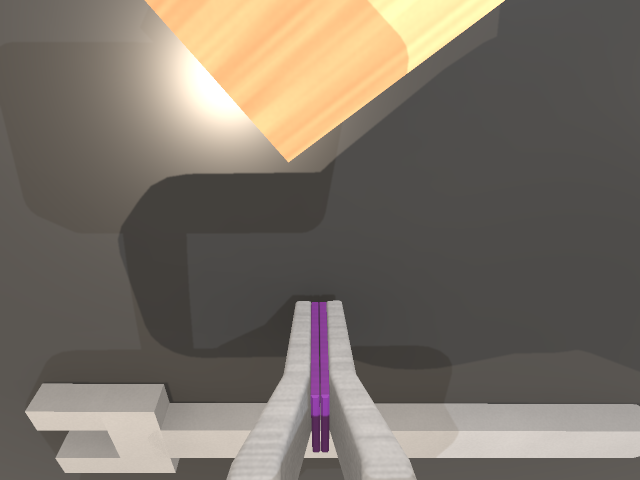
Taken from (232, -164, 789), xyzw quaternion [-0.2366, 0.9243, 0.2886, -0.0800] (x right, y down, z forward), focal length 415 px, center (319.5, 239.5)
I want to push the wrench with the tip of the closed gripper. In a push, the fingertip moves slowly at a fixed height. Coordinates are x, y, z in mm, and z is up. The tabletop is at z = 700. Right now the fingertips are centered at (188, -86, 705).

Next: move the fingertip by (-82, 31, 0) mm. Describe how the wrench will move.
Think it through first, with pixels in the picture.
The push goes from (319, 330) to (468, 451).
In the picture, it goes mostly right.
The center of mass is at (325, 430).
The push's line passes above the center of mass.
Pushing right, above the center of mass, turns it clockwise.
Answer: It slides, and turns clockwise by about 15° (seen from above).

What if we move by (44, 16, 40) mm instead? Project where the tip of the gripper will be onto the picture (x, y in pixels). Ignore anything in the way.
(88, 460)
